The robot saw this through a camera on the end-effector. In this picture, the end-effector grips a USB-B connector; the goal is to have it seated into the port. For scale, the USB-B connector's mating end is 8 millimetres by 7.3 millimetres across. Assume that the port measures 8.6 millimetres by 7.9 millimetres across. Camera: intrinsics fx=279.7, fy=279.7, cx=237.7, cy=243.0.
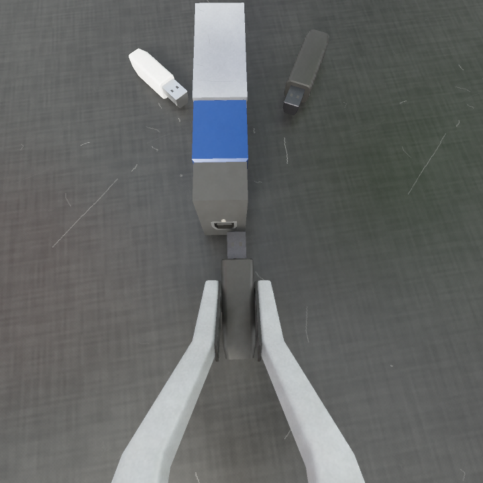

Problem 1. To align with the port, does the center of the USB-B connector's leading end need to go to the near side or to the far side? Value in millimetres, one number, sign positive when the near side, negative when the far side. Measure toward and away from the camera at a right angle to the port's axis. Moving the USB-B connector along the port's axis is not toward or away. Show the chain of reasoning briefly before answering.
Tip at [236, 233], port at [224, 225]
Gap along the axis ≈ 2.6 mm
Pushed straight in, it lands at [236, 227]
Its miss has a component of 2.0 px to the far side
Scale that way ≈ 0.75 px/mm
Offset = 2.0 / 0.75 = 2.7 mm
Answer: +2.7

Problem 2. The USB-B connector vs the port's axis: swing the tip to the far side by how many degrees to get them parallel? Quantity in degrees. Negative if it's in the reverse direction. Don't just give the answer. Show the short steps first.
If it were straight, the USB-B connector would be seen about 72° from end-on
It's seen about 78° from end-on
Its back end leans 78 - 72 = 6° to the far side, so its tip points to the near side
Answer: +6

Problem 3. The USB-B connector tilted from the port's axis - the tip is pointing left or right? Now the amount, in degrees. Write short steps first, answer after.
Tip at [236, 233]
50 mm back along its center line: [239, 350]
If it were straight, that would be at [238, 352]
The difference has a component of 1.4 px right
At about 2.46 px/mm, that's 1.4 / 2.46 = 0.6 mm
Its back end leans asin(0.6 / 50) = 1° that way, so its tip points left
Answer: left, 1°

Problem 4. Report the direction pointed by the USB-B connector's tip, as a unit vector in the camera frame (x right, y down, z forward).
[-0.03, -0.99, 0.17]
